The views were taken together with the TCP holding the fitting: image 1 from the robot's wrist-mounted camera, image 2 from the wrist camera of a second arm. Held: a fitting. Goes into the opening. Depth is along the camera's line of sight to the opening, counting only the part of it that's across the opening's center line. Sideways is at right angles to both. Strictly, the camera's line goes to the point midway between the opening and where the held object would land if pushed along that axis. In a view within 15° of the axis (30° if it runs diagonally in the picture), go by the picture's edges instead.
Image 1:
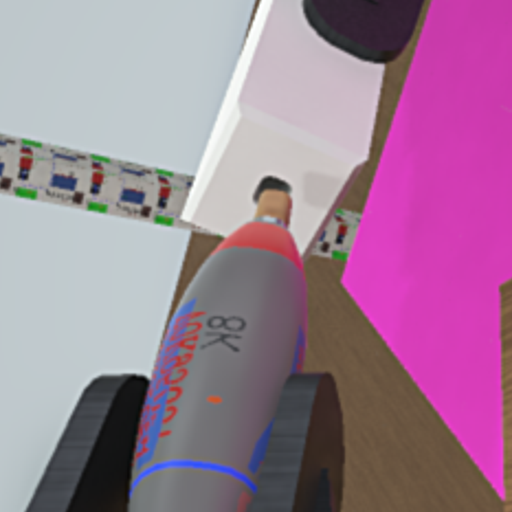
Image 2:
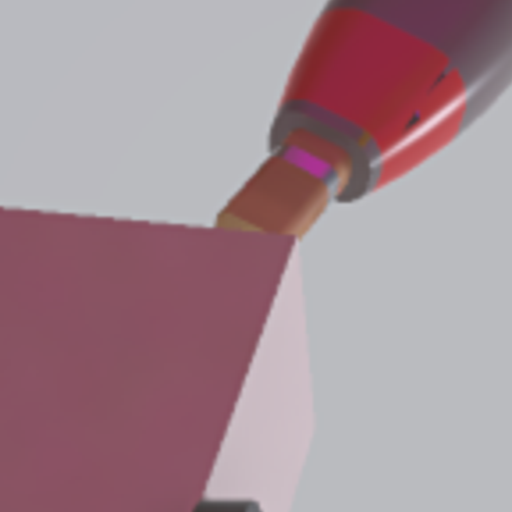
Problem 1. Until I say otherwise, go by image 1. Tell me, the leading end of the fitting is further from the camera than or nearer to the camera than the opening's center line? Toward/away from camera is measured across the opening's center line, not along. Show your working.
Image 1: tip at (275, 209), opening at (272, 194)
Image 2: tip at (246, 242), opening at (157, 307)
Let g be the gap along the axis, d the offset away from image 1's camera, and s the offset to the right in image 1
s ≈ 0.7 mm
In image 1 it looks 1.4 mm out along the axis: 0.65 g + 0.76 d = 1.4
In image 2 it looks 5.7 mm out along the axis: 0.71 g - 0.18 d + 0.68 s = 5.7
Solving: g = 6.4 mm, d = -3.7 mm
Final answer: nearer
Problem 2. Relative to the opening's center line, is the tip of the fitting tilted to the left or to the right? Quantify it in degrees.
0°
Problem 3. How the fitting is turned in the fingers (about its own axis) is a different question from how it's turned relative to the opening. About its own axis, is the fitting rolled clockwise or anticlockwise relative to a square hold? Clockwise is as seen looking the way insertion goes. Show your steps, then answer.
Across its tip, its midline runs from (258, 206) to (291, 212)
Square in the fingers, that would run from (258, 210) to (291, 208)
So it's rolled about 15° clockwise
Final answer: clockwise
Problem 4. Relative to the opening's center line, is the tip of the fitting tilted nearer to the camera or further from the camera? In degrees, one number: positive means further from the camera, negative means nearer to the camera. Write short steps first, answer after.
If it were straight, the fitting would be seen about 41° from end-on
It's seen about 27° from end-on
Its tail end leans 41 - 27 = 14° nearer to the camera, so its tip points further from the camera
Final answer: 14
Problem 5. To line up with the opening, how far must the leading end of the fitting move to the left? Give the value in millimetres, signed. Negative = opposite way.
0.7
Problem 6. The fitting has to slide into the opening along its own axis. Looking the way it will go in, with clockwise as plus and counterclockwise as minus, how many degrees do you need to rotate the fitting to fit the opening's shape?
+16°
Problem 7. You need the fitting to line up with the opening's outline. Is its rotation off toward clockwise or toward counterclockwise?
It's off toward counterclockwise.
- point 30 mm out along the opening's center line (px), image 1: (213, 404)
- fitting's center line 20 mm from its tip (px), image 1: (249, 311)
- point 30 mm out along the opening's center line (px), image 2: (279, 27)
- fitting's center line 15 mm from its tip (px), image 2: (355, 115)
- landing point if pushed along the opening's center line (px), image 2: (218, 312)
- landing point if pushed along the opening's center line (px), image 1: (285, 171)
